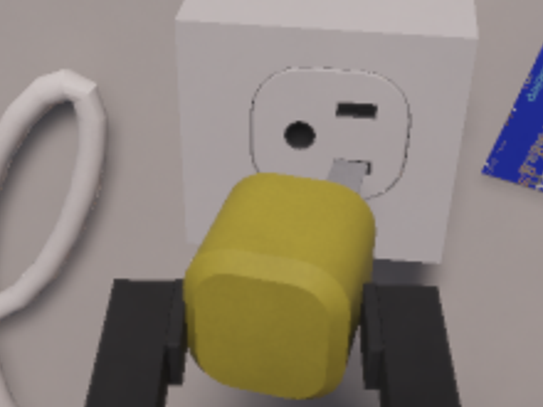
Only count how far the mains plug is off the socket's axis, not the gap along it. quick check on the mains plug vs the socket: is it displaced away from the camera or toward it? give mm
away from the camera, 4.6 mm
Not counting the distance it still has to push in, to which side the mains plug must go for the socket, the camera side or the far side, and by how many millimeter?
To the camera side, 4.6 mm.
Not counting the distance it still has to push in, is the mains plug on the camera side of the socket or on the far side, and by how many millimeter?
On the far side, 4.6 mm.
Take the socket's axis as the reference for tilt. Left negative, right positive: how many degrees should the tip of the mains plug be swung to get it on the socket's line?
-8°
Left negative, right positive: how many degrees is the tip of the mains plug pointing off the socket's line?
8°
